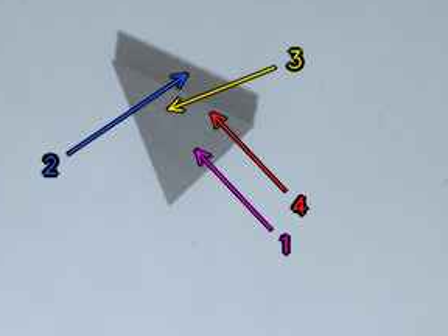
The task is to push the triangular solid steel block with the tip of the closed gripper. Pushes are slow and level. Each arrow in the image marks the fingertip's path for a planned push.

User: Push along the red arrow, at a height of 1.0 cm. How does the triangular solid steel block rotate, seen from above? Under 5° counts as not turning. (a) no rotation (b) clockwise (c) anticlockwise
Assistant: c
